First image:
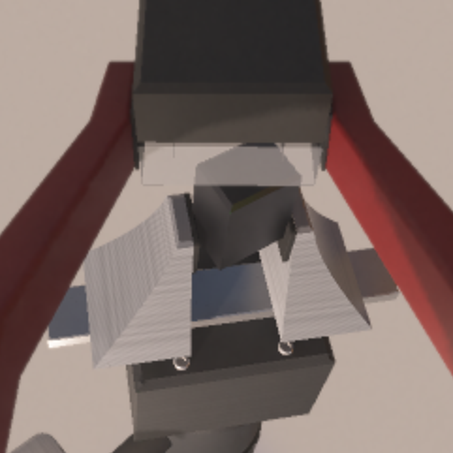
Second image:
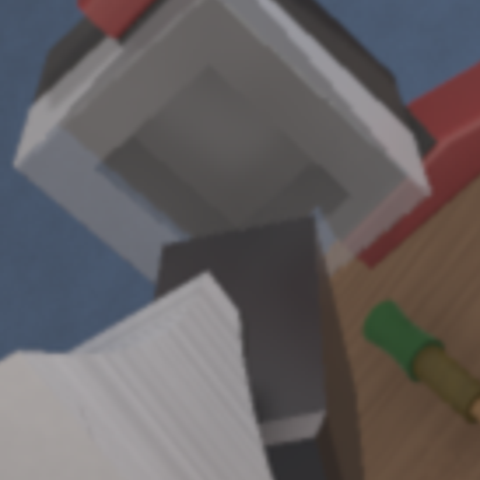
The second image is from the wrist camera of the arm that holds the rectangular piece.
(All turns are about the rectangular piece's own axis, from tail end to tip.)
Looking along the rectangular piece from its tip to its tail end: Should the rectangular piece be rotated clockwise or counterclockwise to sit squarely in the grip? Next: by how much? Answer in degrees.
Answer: clockwise, 21 deg
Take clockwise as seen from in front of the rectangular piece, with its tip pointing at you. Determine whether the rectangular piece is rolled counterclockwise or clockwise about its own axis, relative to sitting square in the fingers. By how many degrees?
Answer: counterclockwise, 21 deg
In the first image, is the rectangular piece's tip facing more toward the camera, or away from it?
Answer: toward
